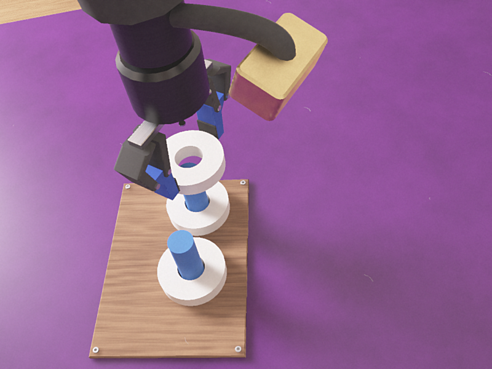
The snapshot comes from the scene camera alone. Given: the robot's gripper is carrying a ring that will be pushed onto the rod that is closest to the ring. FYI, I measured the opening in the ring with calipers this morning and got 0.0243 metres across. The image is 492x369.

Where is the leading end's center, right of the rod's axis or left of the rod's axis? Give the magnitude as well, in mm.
4.2 mm right
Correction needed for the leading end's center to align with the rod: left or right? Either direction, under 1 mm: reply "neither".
left
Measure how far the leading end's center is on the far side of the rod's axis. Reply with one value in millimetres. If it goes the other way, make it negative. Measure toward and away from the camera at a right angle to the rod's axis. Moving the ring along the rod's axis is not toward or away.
1.3
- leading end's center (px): (191, 166)
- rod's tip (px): (188, 172)
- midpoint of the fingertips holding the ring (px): (190, 161)
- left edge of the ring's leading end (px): (158, 176)
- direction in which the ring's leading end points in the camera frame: [0.09, 0.57, 0.81]
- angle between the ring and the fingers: 0.0 degrees
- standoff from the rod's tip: 3.7 mm
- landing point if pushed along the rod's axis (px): (192, 169)
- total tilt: 0.0 degrees
